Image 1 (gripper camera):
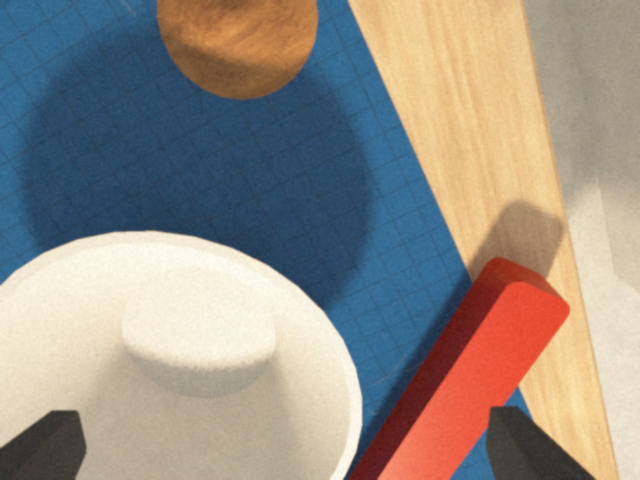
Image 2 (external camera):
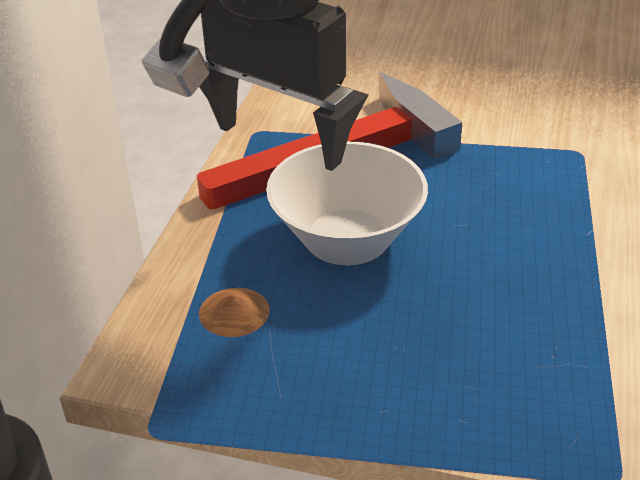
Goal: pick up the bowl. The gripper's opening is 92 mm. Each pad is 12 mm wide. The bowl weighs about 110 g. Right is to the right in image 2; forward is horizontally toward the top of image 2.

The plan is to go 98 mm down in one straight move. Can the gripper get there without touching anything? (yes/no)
no
